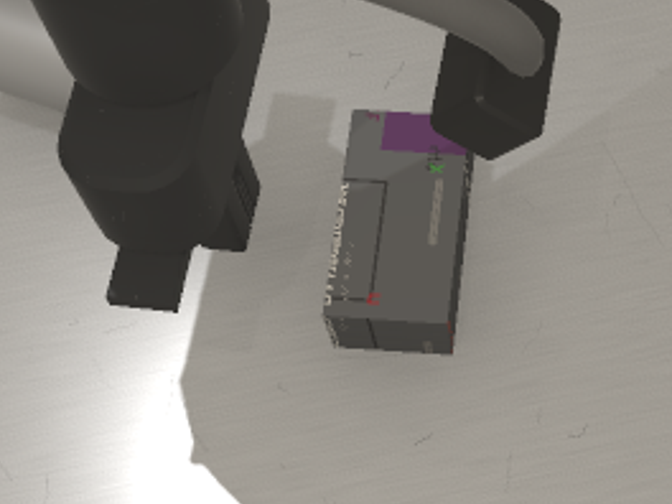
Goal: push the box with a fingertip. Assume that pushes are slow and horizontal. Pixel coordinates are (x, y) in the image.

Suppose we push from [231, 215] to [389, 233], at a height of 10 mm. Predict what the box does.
It slides along with almost no turn.

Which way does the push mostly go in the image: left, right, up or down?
right
